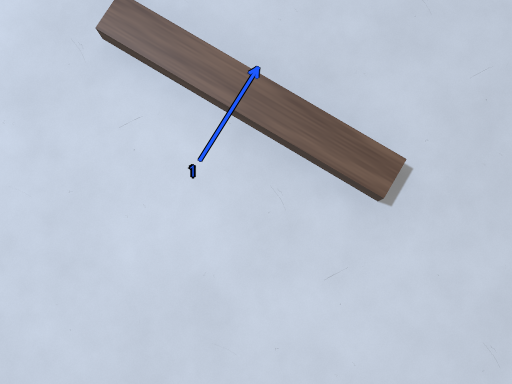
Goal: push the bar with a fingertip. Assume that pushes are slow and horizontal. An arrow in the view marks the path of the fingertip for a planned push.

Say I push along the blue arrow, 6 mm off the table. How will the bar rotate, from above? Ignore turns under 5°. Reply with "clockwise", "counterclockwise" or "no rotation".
clockwise
